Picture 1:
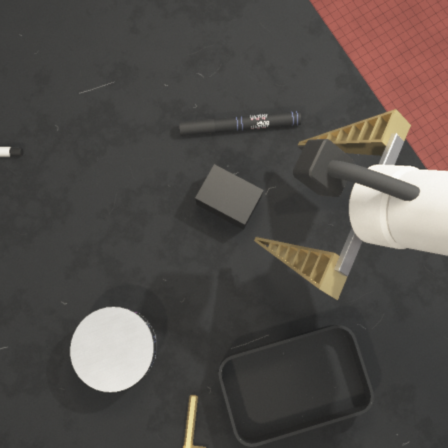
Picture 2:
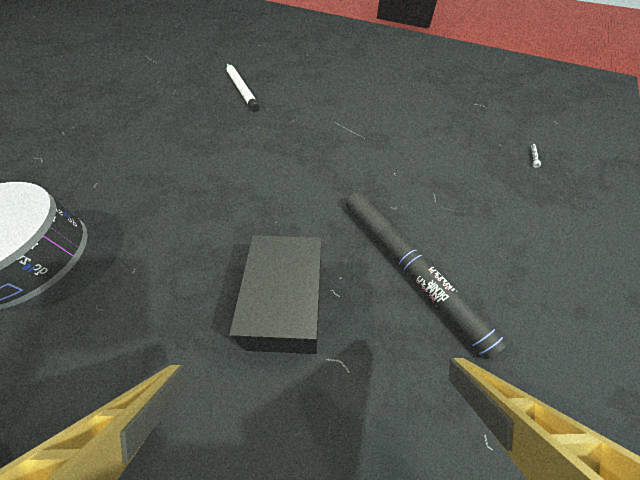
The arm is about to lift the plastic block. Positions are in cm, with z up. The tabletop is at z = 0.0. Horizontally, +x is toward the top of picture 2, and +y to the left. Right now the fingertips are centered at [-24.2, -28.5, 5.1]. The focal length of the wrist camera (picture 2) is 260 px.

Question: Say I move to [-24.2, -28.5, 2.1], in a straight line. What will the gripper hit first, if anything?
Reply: Nothing

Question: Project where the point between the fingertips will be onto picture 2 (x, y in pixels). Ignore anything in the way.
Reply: [318, 381]

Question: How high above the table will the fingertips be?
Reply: 2.1 cm

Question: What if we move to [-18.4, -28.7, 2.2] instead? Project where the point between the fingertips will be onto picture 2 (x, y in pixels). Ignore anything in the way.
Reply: [321, 275]

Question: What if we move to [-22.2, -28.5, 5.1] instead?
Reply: [318, 322]

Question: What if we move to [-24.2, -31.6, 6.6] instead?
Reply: [405, 366]

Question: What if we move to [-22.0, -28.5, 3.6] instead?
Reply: [318, 329]

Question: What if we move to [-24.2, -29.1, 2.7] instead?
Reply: [331, 380]

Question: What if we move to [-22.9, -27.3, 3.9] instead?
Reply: [293, 345]
